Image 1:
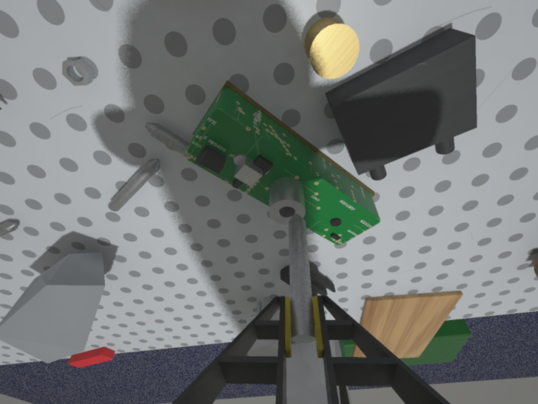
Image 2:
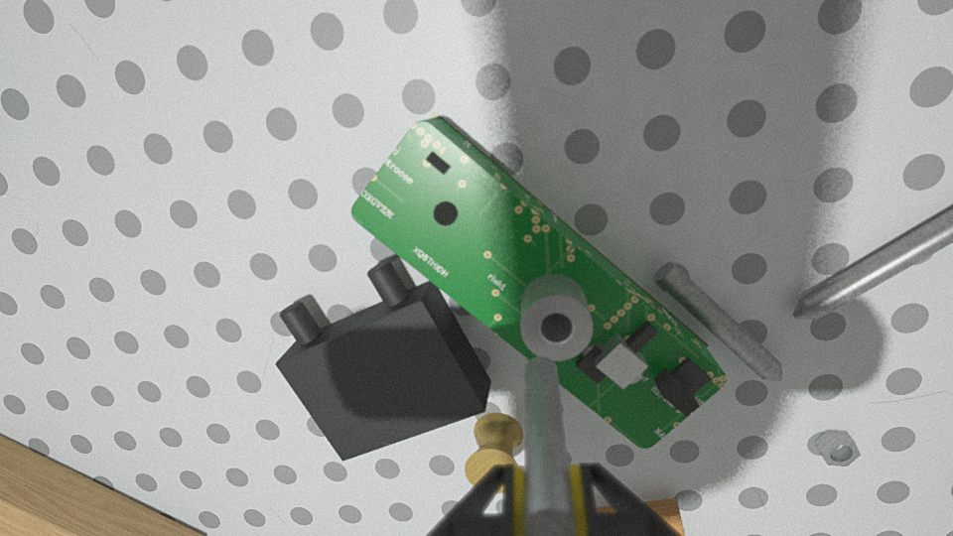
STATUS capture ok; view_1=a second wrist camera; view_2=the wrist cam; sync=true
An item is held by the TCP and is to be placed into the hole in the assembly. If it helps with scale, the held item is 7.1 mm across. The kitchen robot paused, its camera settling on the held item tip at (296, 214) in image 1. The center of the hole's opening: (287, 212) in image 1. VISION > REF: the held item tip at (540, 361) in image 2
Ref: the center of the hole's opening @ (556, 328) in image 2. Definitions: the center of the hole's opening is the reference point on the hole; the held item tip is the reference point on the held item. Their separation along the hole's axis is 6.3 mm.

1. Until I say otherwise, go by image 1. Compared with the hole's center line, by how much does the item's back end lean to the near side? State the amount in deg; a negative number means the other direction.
0
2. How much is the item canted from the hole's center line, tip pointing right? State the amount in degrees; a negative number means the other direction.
0
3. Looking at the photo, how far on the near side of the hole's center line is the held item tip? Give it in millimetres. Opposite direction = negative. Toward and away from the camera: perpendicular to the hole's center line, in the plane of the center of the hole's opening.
+5.3
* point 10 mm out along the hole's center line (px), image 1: (287, 229)
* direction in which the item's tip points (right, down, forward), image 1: [0.04, -0.70, 0.71]
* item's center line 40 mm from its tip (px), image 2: (547, 482)
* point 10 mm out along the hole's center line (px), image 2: (559, 347)
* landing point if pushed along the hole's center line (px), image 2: (539, 349)
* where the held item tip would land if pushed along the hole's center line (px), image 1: (295, 204)
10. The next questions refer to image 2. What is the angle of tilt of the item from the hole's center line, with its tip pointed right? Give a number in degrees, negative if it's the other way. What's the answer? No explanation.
0
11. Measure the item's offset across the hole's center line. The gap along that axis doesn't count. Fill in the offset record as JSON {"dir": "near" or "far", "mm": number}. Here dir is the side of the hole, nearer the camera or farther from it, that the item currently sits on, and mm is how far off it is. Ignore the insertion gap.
{"dir": "far", "mm": 5.0}
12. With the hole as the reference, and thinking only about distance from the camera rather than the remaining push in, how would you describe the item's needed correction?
Closer to the camera
